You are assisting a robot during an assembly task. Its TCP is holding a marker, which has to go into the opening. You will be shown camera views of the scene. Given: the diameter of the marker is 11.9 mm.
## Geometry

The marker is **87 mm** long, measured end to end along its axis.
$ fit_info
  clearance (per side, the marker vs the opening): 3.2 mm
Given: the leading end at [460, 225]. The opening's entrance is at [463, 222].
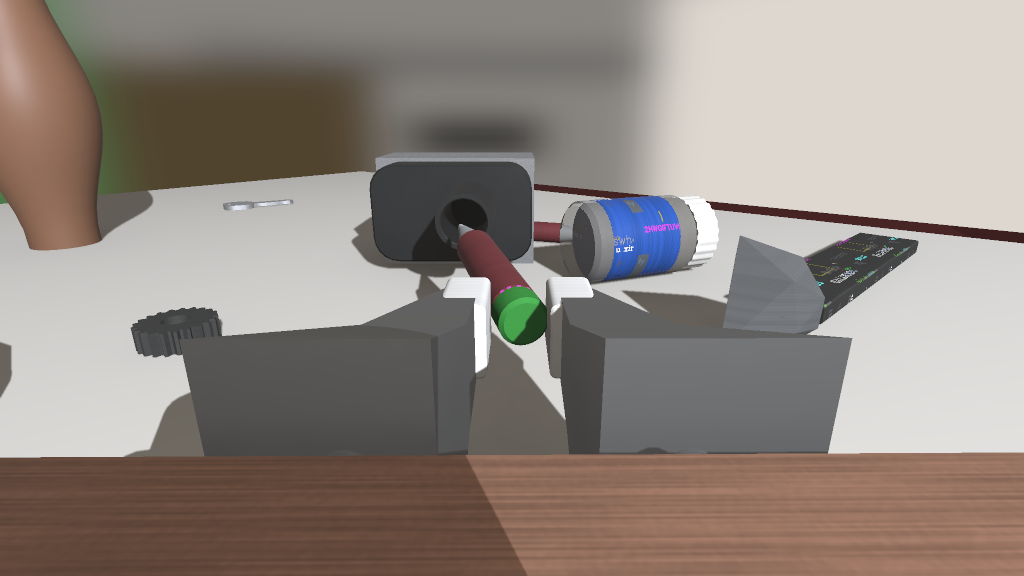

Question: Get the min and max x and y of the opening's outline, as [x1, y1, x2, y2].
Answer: [440, 199, 486, 244]
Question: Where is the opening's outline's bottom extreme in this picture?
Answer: [464, 245]
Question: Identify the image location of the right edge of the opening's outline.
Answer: [486, 222]
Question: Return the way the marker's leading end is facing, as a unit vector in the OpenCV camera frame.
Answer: [-0.28, -0.36, 0.89]
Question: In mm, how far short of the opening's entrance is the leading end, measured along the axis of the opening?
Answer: Can't tell exactly when looking along the axis: probably 0 to 20 mm. A look from the side would help.
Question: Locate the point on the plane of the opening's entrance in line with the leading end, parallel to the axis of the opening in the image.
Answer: [463, 219]
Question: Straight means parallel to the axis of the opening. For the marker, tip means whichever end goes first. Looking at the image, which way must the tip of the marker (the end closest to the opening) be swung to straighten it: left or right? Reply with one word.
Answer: right
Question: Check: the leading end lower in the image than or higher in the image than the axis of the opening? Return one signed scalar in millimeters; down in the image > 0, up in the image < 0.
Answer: -1.3
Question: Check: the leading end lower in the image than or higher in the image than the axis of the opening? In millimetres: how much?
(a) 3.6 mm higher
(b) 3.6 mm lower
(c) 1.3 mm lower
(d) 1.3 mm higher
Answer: d
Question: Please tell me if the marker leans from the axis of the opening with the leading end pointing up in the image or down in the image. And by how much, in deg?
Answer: Up, 4°
